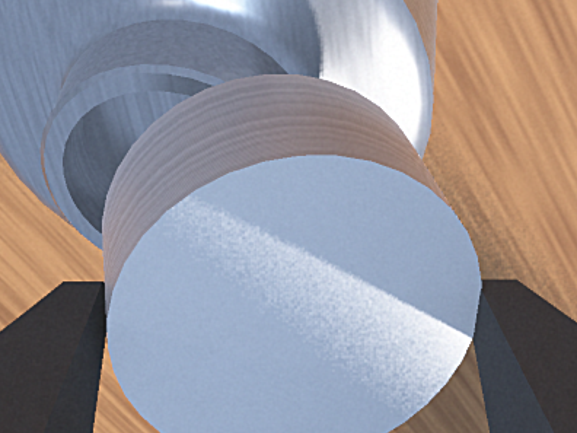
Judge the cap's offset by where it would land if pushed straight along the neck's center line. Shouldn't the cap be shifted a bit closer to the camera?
No
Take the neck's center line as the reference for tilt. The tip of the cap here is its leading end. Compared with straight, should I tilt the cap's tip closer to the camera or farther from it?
Closer to the camera.
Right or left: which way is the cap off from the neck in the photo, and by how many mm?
Right, 14.3 mm
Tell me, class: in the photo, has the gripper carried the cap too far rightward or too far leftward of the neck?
It has carried it too far rightward.
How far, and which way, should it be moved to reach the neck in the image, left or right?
14.3 mm left
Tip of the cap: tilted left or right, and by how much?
Left by 14°
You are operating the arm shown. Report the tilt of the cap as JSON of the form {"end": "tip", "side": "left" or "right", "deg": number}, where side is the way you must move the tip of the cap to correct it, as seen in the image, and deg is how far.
{"end": "tip", "side": "right", "deg": 14}
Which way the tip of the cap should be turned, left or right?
It should be turned to the right.
